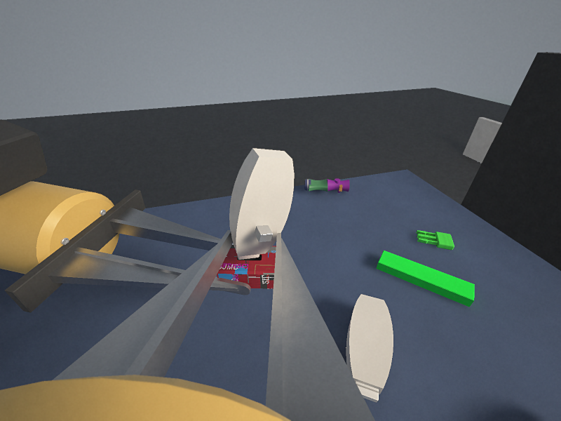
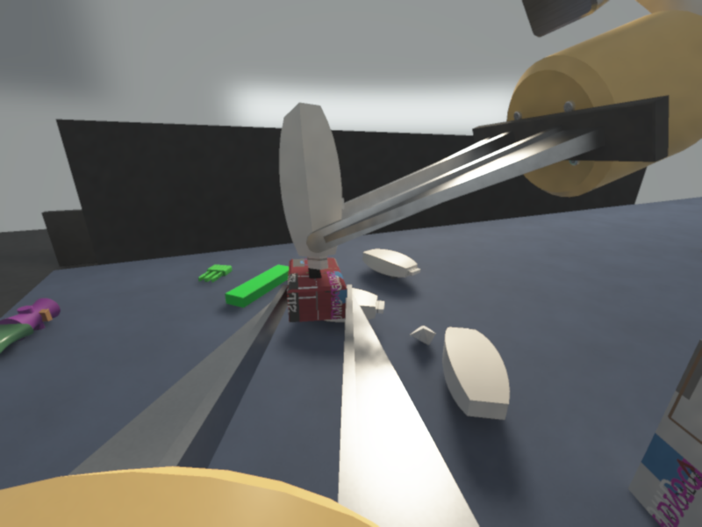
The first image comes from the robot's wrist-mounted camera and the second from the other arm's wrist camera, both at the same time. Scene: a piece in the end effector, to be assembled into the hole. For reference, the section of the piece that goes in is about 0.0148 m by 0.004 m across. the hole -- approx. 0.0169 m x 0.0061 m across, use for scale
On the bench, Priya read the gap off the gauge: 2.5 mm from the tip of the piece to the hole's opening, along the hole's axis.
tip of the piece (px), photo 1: [248, 256]
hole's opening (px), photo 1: [249, 257]
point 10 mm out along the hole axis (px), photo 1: [248, 246]
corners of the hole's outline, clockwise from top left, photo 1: [237, 253], [262, 254], [261, 260], [236, 260]
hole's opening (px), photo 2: [314, 272]
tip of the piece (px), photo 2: [317, 268]
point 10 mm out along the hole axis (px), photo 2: [314, 253]
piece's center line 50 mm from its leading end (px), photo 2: [307, 164]
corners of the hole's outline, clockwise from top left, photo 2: [307, 267], [319, 266], [322, 278], [309, 279]
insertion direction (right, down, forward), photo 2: [-0.01, 0.95, 0.32]
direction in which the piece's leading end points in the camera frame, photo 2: [0.09, 0.99, 0.12]
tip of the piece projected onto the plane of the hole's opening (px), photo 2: [318, 272]
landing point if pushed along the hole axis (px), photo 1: [248, 259]
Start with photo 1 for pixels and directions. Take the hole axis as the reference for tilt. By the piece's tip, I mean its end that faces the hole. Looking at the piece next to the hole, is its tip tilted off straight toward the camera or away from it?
Its tip is tilted off toward the camera.
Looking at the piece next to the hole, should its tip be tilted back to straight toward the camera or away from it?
Its tip should be tilted back away from the camera.
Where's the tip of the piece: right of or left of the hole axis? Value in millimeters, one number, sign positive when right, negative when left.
-1
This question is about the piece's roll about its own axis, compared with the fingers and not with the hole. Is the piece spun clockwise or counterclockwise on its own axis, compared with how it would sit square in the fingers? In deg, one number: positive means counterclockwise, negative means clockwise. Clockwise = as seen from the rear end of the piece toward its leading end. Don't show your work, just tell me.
+24
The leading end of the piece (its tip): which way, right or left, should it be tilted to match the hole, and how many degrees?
Right, 13°
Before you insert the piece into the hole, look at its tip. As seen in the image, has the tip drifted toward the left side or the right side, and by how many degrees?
The left side, 13 degrees
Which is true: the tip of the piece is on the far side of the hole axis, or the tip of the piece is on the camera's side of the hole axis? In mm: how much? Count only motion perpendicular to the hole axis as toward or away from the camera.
camera's side, 2 mm
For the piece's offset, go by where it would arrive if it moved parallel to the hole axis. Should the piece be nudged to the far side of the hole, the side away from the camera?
Yes
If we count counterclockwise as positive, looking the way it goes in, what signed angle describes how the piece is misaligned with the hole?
24°
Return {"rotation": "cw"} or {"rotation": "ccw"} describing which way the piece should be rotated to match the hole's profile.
{"rotation": "cw"}
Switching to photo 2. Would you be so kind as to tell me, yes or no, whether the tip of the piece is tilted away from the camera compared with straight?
No
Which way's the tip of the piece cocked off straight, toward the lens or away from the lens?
Toward
